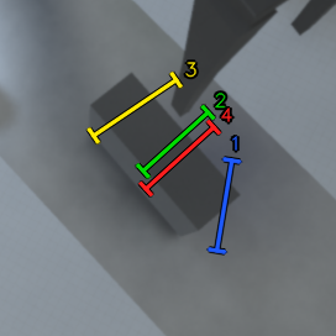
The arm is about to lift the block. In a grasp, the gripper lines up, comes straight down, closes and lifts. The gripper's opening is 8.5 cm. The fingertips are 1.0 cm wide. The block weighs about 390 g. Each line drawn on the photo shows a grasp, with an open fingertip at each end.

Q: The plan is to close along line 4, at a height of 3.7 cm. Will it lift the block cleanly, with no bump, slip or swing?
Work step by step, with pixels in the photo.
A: Open fingertips: (145, 188) and (213, 127)
Way in: clear.
The fingers overlap it by 3.1 cm from their tips.
Width at the pads: 4.6 cm
Once gripped, the pads press on it head-on.
Weight: about 390 g
Center of mass: (157, 159), 1.3 cm horizontally from the middle of where it's gripped
The pads can hold that.
Answer: Yes
